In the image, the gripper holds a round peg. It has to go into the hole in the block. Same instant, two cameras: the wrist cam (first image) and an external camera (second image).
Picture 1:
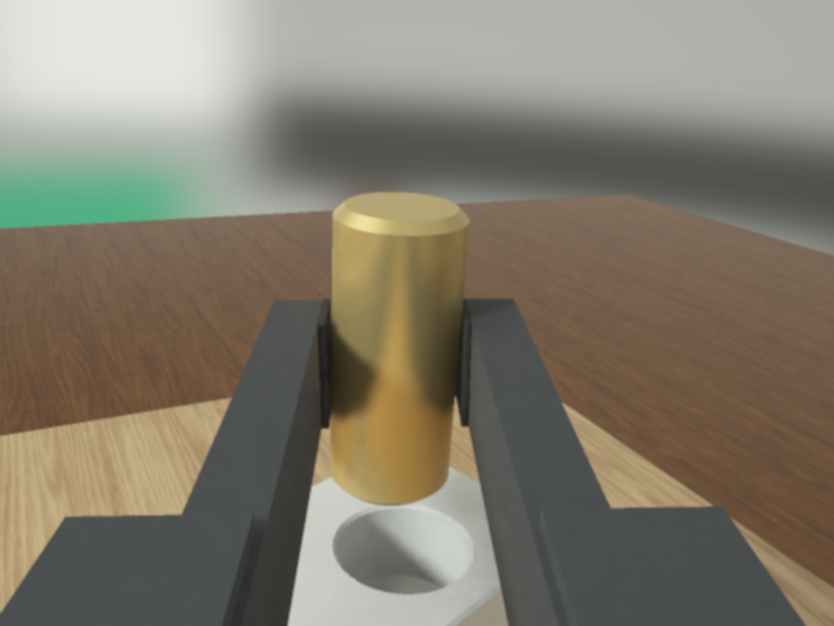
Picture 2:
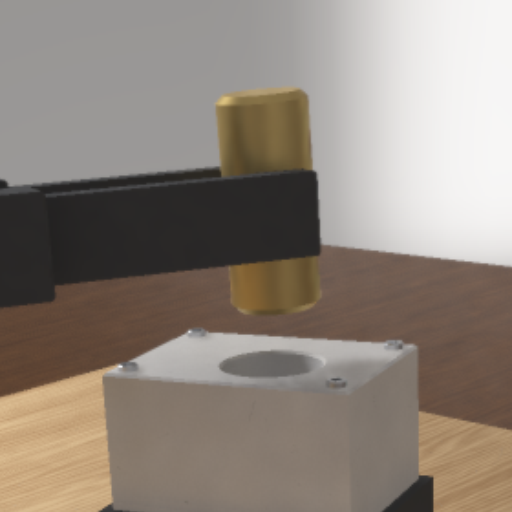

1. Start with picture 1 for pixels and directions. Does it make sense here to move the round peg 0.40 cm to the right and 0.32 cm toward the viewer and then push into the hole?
Yes. It's already straight, so go ahead.
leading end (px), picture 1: (389, 475)
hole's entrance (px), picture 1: (403, 545)
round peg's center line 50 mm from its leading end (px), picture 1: (399, 252)
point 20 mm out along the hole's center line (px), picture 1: (409, 465)
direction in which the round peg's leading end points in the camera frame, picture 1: [-0.05, 0.92, 0.38]
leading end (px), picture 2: (276, 306)
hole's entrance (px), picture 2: (272, 363)
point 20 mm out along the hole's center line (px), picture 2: (269, 294)
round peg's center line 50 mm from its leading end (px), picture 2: (263, 126)
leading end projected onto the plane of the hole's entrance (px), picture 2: (278, 359)
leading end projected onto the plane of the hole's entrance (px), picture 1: (385, 534)
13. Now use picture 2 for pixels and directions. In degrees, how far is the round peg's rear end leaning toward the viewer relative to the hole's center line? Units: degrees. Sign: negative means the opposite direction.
0
